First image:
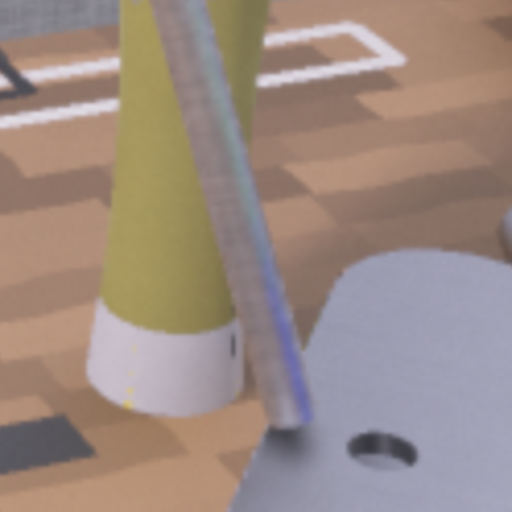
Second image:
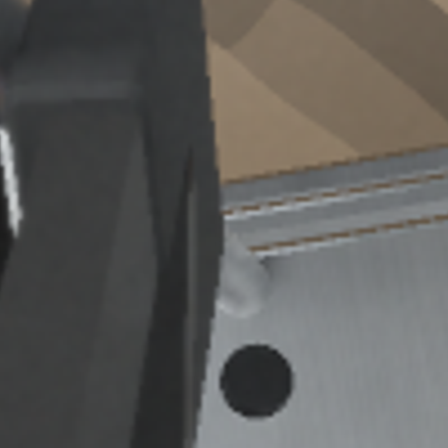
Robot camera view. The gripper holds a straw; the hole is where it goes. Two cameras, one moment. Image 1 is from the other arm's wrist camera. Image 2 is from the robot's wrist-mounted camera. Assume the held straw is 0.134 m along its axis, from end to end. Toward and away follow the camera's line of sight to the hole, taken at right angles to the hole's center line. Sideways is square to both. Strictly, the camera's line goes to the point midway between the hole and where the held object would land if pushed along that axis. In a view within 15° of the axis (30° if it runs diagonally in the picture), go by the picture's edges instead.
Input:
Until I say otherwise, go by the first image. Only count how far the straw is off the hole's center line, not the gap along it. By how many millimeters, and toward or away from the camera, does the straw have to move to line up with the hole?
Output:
1.7 mm toward the camera.

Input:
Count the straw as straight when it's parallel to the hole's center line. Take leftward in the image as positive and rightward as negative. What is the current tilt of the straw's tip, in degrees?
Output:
-20°

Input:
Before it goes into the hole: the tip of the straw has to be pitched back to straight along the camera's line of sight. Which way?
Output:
Away from the lens

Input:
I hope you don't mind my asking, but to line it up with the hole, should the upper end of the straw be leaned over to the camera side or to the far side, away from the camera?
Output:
Camera side

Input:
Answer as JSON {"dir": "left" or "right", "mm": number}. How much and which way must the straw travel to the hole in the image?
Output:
{"dir": "right", "mm": 8.7}

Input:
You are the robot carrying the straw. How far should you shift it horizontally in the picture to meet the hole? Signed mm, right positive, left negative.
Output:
+8.7 mm
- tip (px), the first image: [293, 417]
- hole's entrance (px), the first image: [382, 451]
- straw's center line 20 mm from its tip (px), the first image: [240, 227]
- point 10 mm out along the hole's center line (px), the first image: [393, 362]
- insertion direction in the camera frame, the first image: [0.00, 0.92, 0.39]
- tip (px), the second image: [243, 287]
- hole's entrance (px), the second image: [256, 381]
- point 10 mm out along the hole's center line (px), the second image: [240, 419]
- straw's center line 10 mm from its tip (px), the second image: [230, 276]
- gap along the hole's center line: 1.3 mm
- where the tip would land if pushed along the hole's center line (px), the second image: [245, 283]
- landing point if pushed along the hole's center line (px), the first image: [292, 428]
